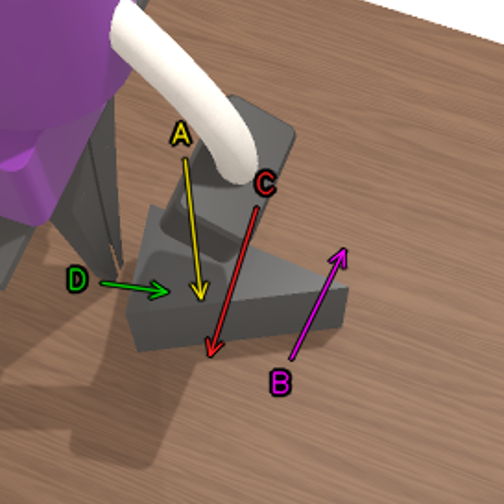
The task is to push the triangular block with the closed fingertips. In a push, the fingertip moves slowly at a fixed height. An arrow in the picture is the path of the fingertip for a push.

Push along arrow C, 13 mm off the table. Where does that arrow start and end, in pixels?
From (256, 207) to (210, 355)

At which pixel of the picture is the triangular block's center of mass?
(210, 289)

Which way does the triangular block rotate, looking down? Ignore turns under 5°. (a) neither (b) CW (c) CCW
b
